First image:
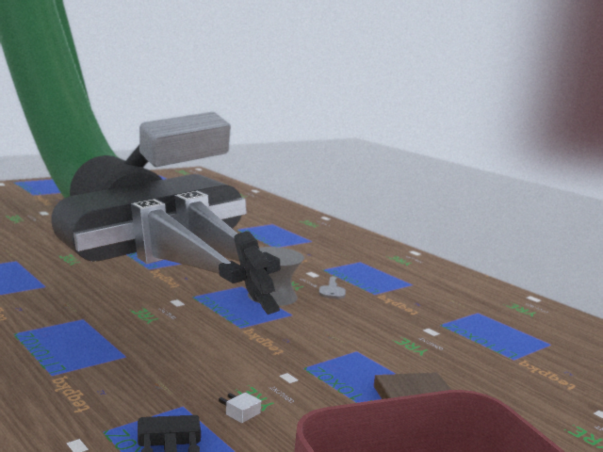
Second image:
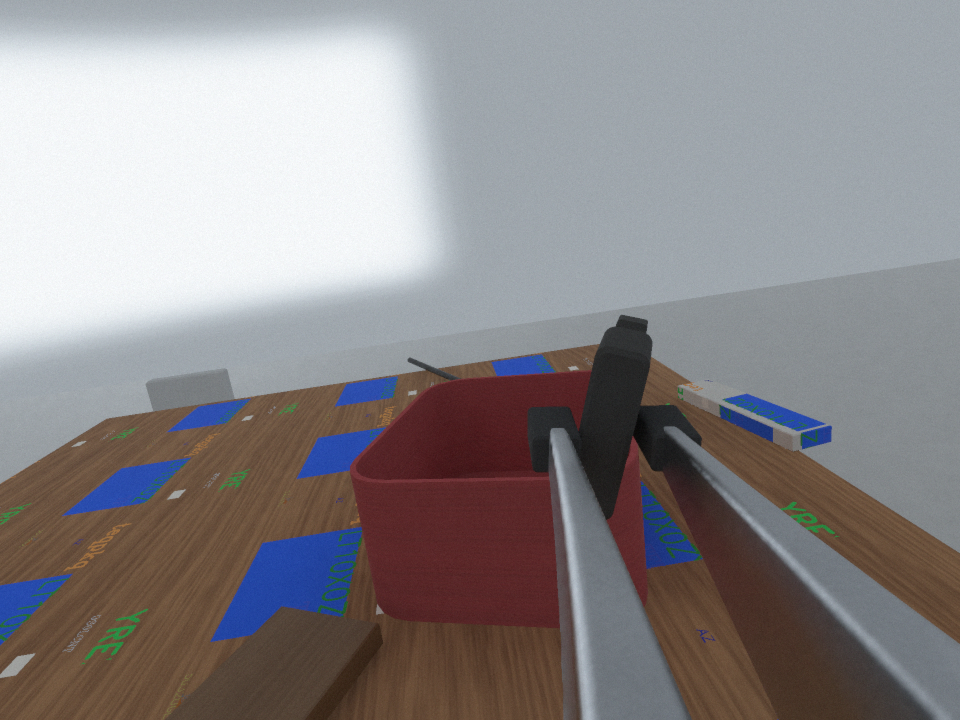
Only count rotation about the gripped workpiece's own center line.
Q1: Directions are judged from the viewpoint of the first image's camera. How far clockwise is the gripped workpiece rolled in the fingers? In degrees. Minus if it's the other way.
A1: -9.1

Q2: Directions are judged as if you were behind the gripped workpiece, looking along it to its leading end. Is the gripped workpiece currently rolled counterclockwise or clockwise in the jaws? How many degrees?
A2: Clockwise, 9.1°

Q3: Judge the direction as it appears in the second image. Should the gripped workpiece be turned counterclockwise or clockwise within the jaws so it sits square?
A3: Counterclockwise

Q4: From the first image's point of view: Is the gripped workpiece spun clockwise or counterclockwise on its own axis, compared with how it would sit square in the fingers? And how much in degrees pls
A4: Counterclockwise, 9.1°
